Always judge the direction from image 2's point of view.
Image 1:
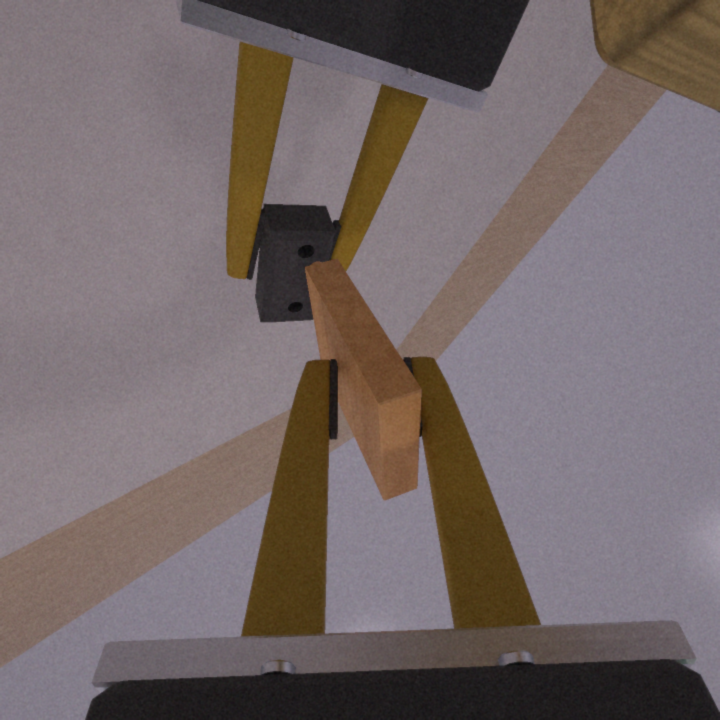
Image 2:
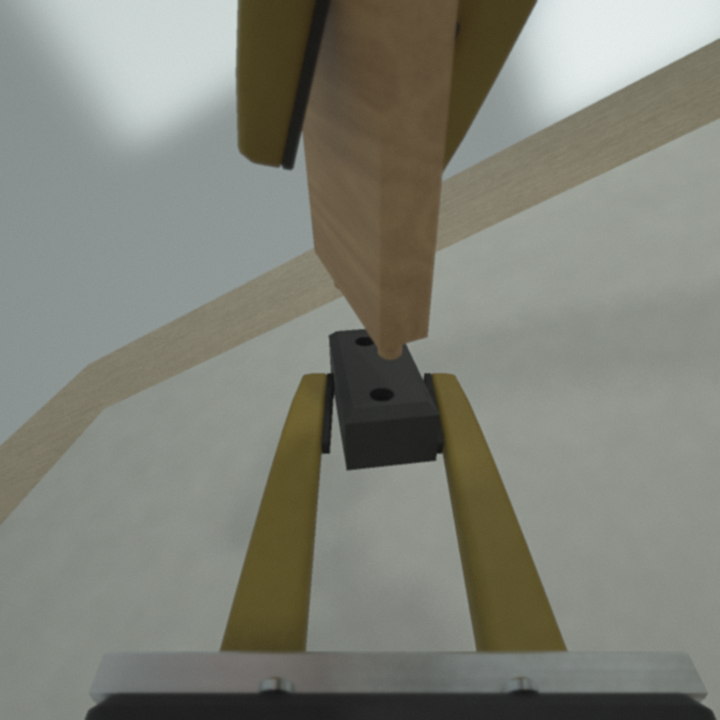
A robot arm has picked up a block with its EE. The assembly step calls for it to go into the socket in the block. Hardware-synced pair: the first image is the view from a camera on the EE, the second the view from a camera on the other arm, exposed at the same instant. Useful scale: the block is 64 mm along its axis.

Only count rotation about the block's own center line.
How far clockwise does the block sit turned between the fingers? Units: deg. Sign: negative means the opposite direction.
-3
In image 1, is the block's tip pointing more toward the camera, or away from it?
away
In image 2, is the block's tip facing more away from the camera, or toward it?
away
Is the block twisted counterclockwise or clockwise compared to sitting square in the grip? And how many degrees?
counterclockwise, 3°
